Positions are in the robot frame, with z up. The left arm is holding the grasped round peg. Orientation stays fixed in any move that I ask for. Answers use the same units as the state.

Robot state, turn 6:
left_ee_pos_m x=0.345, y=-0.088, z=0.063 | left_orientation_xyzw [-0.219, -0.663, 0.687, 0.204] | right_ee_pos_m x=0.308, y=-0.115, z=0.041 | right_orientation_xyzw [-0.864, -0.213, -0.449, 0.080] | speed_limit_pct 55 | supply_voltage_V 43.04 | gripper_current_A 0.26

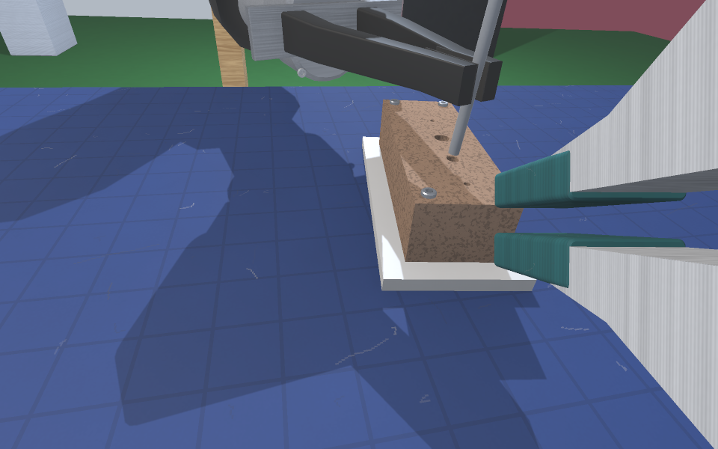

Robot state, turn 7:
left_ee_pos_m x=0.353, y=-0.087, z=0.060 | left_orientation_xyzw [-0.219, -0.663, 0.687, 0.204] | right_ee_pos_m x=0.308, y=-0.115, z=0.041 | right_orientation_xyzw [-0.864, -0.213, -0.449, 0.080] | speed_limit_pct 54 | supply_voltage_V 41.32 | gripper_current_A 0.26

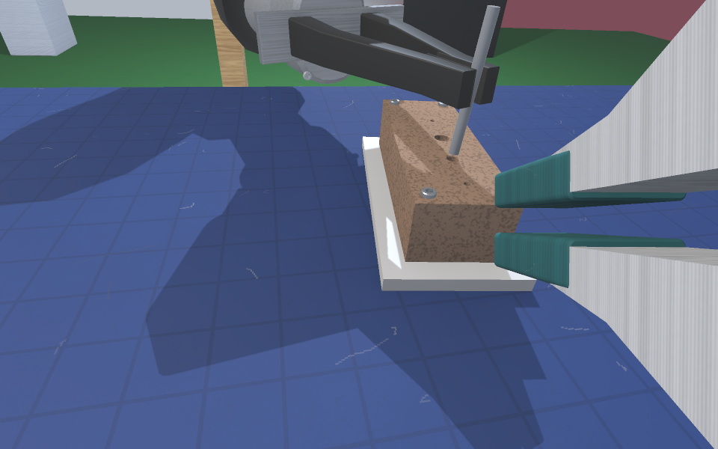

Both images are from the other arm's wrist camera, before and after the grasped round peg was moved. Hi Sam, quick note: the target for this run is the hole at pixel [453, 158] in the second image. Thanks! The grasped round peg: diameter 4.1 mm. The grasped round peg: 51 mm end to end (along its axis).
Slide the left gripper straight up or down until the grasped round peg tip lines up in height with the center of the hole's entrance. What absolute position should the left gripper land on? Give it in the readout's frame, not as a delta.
x=0.353, y=-0.087, z=0.058

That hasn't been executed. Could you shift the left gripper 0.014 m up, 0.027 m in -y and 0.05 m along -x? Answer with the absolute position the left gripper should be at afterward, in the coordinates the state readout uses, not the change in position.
x=0.303, y=-0.114, z=0.074
